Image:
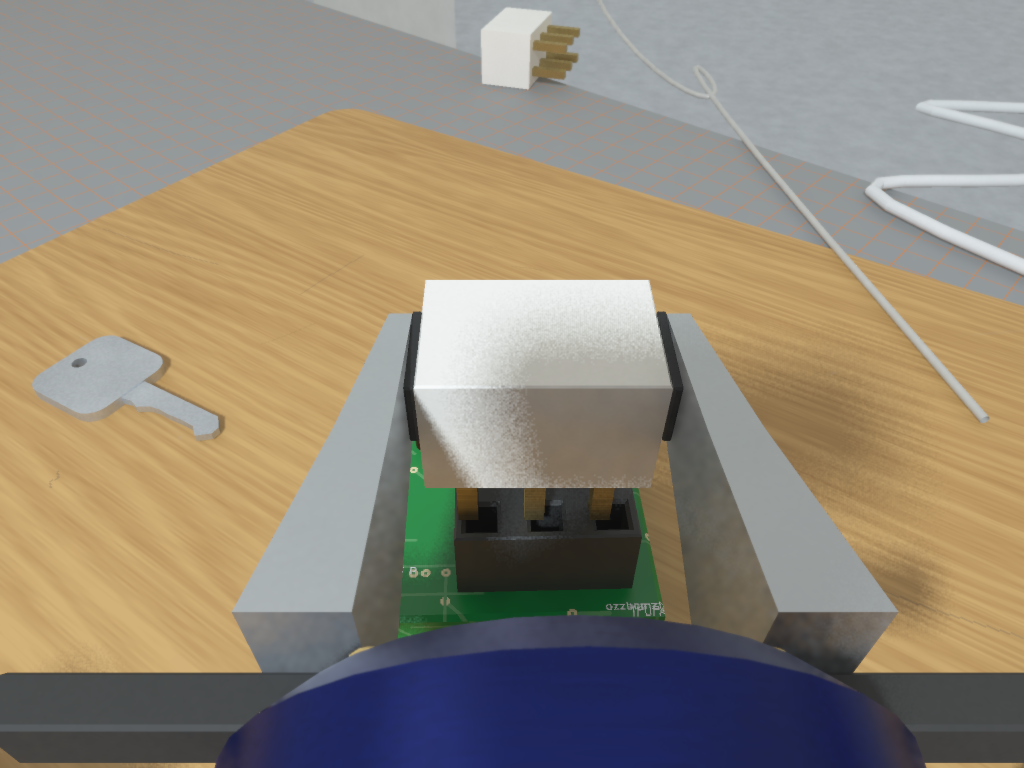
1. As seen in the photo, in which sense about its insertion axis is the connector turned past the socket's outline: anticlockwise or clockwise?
clockwise

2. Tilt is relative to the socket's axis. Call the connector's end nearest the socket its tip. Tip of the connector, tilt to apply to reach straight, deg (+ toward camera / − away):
3.7°

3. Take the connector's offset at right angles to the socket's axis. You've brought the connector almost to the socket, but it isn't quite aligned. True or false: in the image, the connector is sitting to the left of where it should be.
True

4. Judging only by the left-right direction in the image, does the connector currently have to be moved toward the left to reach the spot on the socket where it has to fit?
No
